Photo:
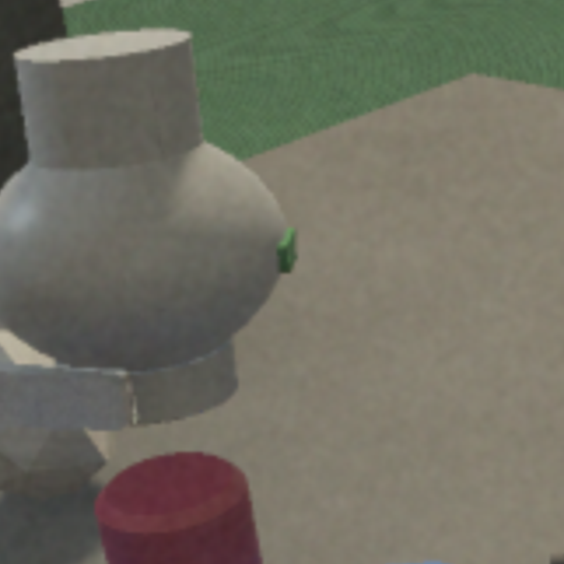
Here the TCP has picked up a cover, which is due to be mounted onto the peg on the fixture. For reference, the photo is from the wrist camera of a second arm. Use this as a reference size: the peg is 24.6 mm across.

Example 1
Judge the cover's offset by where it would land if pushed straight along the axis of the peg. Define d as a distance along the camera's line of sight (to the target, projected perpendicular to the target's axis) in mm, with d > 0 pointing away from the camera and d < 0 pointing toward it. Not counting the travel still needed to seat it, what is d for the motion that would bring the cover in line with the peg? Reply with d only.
-15.9

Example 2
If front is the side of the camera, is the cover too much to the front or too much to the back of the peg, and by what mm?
Too much to the back, 15.9 mm.

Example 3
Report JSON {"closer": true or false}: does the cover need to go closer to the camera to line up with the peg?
{"closer": true}

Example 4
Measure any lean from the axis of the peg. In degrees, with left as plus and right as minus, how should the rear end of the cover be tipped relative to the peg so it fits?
+4°

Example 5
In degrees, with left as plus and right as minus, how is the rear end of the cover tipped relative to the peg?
-4°

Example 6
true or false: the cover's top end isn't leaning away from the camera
false

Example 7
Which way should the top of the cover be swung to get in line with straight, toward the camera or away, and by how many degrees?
Toward the camera, 6°

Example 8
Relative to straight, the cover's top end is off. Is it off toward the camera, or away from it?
away
